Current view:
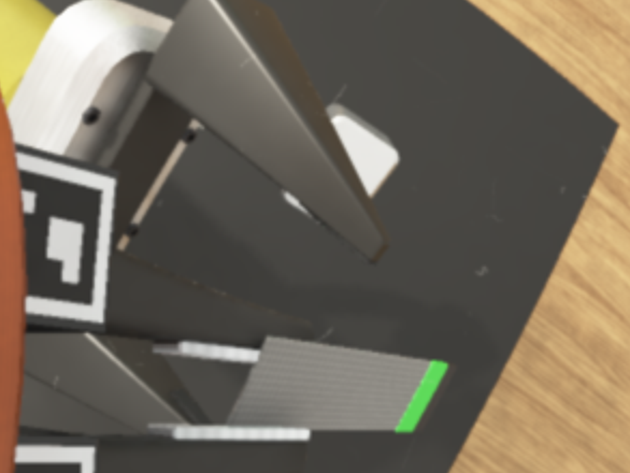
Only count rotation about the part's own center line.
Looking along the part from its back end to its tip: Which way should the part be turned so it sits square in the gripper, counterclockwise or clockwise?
counterclockwise

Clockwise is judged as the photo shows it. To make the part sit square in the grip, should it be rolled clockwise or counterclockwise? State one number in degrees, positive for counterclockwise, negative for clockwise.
29

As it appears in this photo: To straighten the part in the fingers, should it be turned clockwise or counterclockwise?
counterclockwise

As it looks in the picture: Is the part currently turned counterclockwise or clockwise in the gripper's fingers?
clockwise
